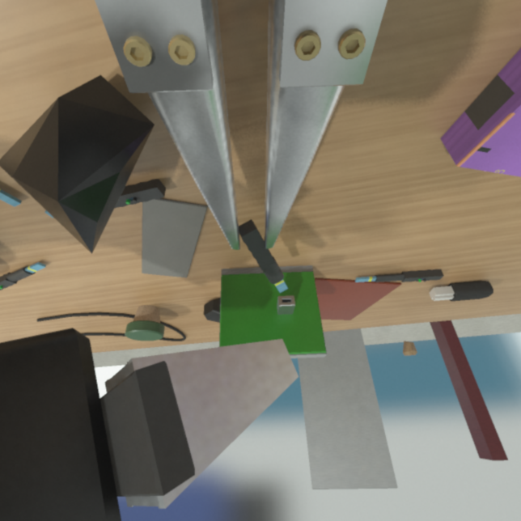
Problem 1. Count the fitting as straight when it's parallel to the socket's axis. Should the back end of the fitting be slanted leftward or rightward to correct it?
It should be slanted rightward.
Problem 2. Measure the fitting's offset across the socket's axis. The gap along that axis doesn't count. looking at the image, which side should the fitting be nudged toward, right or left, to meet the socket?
right
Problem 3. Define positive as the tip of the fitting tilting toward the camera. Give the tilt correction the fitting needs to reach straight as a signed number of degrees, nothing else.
4
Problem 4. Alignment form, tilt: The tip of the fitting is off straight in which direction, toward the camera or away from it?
The tip is off straight by 4° away from the camera.
